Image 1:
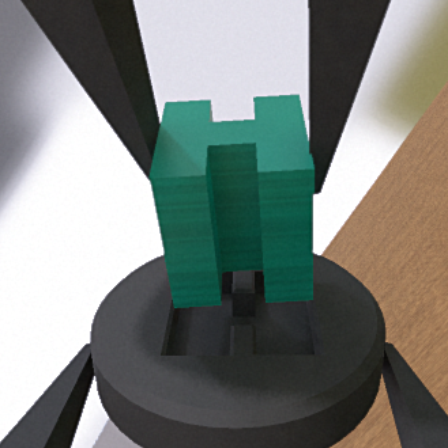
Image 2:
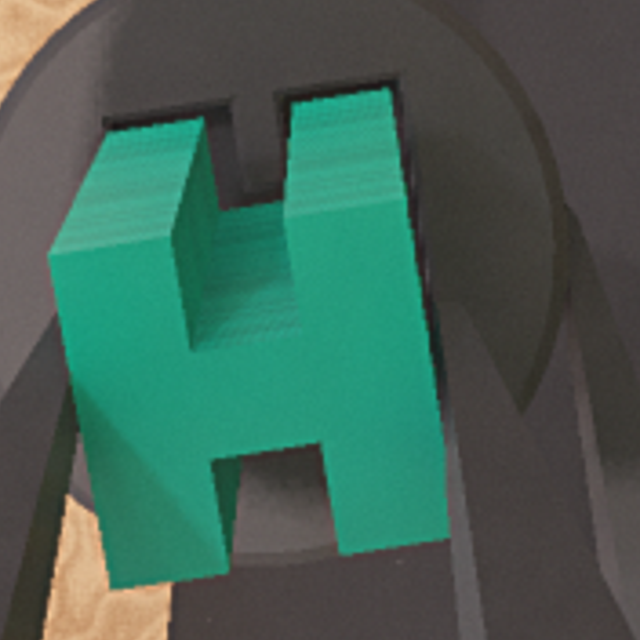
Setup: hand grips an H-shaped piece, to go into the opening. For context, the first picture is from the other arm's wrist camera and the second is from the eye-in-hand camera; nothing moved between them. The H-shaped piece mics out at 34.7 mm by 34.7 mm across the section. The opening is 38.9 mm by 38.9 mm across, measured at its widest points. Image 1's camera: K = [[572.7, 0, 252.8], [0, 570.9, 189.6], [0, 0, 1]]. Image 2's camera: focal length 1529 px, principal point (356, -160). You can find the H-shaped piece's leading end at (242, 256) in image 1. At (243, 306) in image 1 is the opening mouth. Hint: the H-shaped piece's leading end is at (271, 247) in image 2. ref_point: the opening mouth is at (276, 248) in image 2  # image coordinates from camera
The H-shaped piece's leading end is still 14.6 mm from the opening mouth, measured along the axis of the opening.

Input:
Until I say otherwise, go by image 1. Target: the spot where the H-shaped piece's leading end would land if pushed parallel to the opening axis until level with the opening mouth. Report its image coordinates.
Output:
(243, 300)
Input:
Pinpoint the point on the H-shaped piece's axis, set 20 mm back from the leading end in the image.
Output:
(237, 198)
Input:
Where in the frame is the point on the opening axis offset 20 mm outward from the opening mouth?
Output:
(242, 244)
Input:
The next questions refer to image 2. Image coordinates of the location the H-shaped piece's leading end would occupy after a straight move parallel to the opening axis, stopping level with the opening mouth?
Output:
(272, 229)
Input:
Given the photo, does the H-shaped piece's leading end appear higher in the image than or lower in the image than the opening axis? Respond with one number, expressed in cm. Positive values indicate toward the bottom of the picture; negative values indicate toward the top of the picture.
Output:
-0.2
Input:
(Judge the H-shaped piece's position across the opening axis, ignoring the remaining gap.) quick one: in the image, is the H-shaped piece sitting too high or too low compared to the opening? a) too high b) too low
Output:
a
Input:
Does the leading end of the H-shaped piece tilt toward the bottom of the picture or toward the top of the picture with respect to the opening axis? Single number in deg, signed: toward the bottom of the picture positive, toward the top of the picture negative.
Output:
-12
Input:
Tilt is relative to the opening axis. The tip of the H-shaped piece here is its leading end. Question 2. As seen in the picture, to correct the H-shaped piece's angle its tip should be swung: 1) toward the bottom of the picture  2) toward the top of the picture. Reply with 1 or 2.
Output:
1
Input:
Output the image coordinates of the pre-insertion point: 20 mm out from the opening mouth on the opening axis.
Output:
(275, 275)
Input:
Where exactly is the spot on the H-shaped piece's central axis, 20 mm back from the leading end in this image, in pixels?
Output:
(264, 314)
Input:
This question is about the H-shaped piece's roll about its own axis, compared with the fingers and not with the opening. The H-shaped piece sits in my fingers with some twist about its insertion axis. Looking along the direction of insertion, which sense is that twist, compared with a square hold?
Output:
Counterclockwise
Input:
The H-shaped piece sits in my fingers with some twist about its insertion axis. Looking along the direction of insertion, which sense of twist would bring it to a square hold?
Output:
Clockwise
